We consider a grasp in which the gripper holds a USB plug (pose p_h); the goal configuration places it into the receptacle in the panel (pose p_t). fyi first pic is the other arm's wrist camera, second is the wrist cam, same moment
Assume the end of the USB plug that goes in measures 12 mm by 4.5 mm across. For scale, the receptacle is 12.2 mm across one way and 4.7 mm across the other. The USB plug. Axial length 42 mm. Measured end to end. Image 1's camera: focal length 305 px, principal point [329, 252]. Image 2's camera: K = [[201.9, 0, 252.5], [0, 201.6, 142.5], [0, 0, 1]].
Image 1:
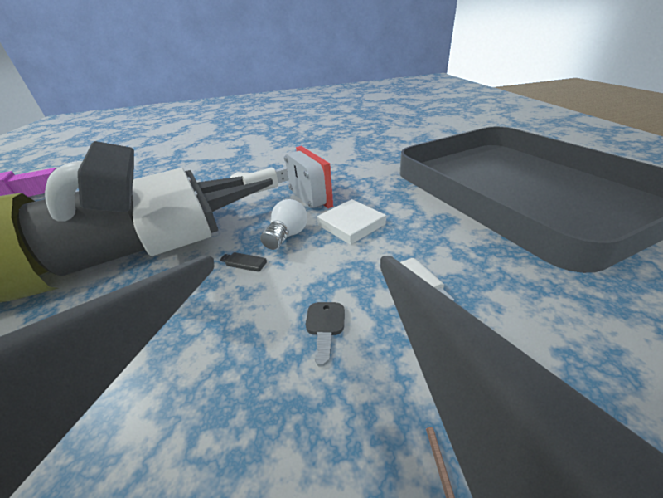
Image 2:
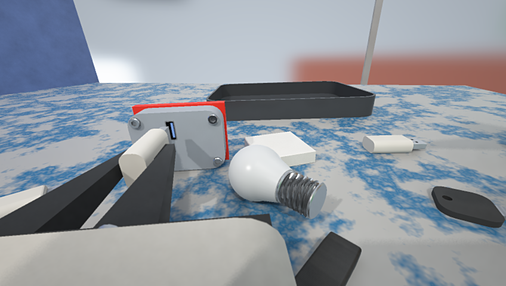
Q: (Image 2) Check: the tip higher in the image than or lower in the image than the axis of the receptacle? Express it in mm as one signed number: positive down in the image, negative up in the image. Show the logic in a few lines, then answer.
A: Tip at [166, 136], receptacle at [171, 130]
Gap along the axis ≈ 9.2 mm
Pushed straight in, it lands at [171, 130]
Its miss has a component of 0.1 px up in the image
Scale that way ≈ 1.5 px/mm
Offset = 0.1 / 1.5 = 0.1 mm
=> -0.1

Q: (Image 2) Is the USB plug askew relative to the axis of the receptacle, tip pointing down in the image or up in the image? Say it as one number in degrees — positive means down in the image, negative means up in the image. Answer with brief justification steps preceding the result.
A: Tip at [166, 136]
30 mm back along its center line: [146, 159]
If it were straight, that would be at [146, 159]
The difference has a component of 0.0 px up in the image
At about 1.98 px/mm, that's 0.0 / 1.98 = 0.0 mm
Its tail end leans asin(0.0 / 30) = 0° that way
=> 0

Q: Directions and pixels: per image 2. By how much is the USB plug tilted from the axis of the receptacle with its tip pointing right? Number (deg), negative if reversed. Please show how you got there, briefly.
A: Tip at [166, 136]
30 mm back along its center line: [146, 159]
If it were straight, that would be at [146, 159]
The difference has a component of 0.1 px right
At about 2.26 px/mm, that's 0.1 / 2.26 = 0.0 mm
Its tail end leans asin(0.0 / 30) = 0° that way
=> 0

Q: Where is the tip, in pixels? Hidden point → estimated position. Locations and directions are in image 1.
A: [287, 173]

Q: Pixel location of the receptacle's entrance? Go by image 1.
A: [295, 171]

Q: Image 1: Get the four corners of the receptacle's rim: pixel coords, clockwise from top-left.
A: [293, 164], [295, 166], [297, 178], [295, 176]

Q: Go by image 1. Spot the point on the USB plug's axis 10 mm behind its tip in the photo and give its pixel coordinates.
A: [277, 176]

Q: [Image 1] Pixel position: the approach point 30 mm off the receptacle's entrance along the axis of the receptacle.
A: [266, 179]

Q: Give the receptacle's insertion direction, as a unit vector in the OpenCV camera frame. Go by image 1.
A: [0.87, -0.35, 0.35]

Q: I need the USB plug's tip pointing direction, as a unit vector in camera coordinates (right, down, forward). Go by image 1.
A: [0.87, -0.35, 0.35]

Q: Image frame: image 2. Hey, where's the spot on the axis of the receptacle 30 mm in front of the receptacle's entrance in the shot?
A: [153, 151]

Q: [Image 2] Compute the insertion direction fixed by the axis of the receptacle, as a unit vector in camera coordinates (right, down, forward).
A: [-0.08, -0.40, 0.91]

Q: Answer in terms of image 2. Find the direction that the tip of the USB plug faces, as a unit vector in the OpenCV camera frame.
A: [-0.08, -0.40, 0.91]

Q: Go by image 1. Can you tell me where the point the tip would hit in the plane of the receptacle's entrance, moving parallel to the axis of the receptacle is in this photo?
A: [295, 171]
